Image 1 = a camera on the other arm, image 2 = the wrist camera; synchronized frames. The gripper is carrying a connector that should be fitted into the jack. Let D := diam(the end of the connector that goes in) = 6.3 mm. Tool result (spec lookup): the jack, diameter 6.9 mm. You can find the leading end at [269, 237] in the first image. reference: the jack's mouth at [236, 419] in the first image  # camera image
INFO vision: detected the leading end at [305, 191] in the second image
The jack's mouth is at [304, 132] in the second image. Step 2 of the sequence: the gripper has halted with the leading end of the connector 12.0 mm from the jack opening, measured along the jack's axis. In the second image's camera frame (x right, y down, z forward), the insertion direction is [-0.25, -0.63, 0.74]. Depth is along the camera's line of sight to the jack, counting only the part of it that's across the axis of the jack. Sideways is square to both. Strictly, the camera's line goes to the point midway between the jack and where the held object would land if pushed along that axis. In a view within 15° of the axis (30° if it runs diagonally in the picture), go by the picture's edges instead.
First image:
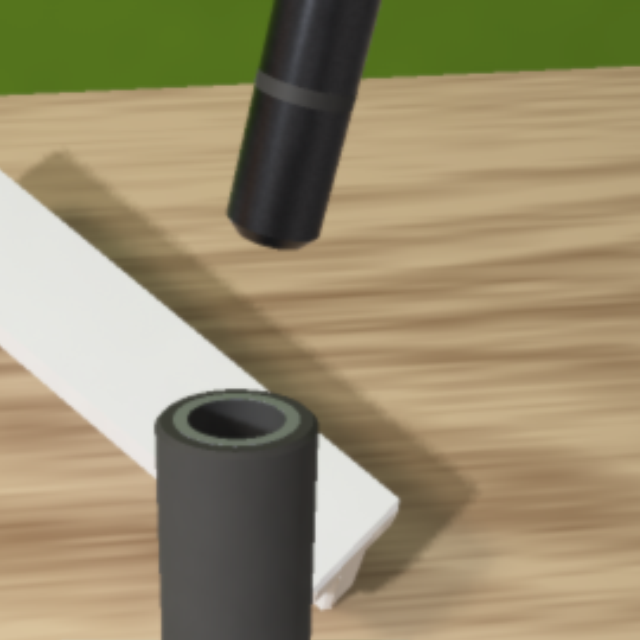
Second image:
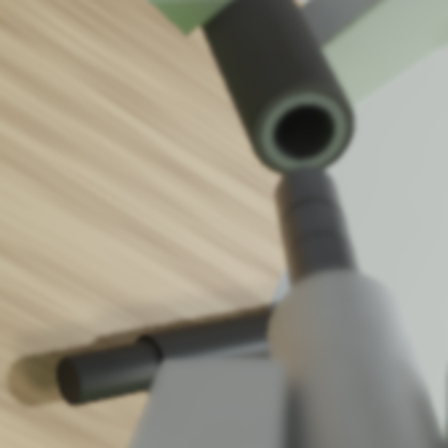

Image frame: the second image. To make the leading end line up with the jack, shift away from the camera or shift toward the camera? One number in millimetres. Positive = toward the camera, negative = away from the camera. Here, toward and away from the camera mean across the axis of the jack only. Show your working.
The second image: leading end at [305, 191], jack at [304, 132]
The first image: leading end at [269, 237], jack at [236, 419]
Let g be the gap along the axis, d the offset away from the second image's camera, and s the offset to the right in the second image
s ≈ -2.5 mm
In the second image it looks 5.2 mm out along the axis: 0.54 g + 0.84 d + 0.01 s = 5.2
In the first image it looks 11.7 mm out along the axis: 0.91 g + 0.13 d - 0.38 s = 11.7
Solving: g = 12.0 mm, d = -1.5 mm
So: -1.5
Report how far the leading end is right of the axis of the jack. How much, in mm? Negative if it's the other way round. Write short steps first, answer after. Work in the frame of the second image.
Leading end at [305, 191], jack at [304, 132]
Gap along the axis ≈ 12.0 mm
Pushed straight in, it lands at [277, 131]
Its miss has a component of 23.7 px left
Scale that way ≈ 9.64 px/mm
Offset = 23.7 / 9.64 = 2.5 mm
So: -2.5
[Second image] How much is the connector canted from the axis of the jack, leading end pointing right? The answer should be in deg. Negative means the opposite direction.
+4
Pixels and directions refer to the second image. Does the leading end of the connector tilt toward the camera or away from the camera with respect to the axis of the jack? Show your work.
If it were straight, the connector would be seen about 35° from end-on
It's seen about 23° from end-on
Its rear end leans 35 - 23 = 12° toward the camera, so its leading end points away from the camera
So: Away
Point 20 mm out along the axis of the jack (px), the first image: [237, 116]
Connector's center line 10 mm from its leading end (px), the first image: [308, 79]
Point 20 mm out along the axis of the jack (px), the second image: [354, 236]
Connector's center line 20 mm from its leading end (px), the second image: [325, 280]
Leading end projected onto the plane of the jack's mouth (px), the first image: [267, 408]
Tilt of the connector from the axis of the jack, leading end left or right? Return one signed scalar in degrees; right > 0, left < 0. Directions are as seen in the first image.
-13
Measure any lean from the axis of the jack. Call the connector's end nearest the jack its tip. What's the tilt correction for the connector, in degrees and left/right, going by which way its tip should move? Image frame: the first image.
13° right
